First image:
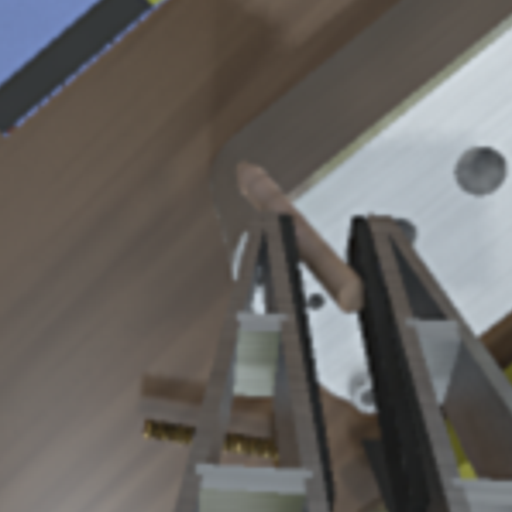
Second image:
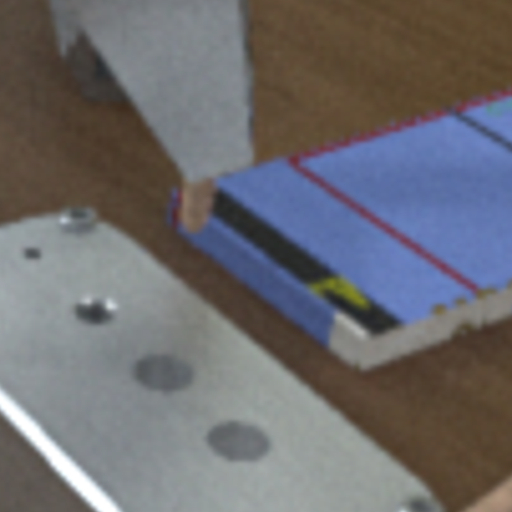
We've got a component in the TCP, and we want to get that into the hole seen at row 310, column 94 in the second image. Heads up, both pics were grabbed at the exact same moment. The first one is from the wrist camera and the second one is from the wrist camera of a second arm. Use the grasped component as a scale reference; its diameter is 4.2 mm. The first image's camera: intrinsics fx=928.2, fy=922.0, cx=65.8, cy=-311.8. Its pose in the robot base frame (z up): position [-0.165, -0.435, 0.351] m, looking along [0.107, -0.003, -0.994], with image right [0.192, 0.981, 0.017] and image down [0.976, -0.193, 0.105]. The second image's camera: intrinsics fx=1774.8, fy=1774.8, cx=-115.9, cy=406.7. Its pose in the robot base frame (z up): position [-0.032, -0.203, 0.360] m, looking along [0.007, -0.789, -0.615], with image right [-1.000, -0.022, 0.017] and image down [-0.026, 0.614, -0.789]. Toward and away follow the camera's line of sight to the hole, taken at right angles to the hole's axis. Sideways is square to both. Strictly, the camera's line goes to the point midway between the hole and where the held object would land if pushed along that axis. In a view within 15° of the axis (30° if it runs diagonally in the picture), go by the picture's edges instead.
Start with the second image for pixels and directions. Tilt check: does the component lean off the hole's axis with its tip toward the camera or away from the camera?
away
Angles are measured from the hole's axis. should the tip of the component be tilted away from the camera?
no
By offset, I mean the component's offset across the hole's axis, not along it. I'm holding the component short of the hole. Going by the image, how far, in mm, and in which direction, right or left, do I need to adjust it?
12.1 mm, left
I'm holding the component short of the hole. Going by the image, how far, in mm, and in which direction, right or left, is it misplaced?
12.1 mm, right
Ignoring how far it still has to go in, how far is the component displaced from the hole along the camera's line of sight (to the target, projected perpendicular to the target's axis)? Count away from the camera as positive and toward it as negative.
+23.4 mm
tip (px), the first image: (243, 169)
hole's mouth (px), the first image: (398, 236)
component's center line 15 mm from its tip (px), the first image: (298, 234)
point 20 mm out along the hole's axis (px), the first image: (455, 343)
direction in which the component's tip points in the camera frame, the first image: [-0.31, -0.08, 0.95]
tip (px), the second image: (192, 227)
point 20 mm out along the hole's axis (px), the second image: (108, 183)
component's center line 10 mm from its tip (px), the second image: (200, 181)
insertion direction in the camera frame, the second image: [-0.02, 0.79, 0.61]
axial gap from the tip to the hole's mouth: 0.5 mm
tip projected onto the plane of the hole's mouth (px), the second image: (192, 230)
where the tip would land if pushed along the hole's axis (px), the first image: (242, 167)
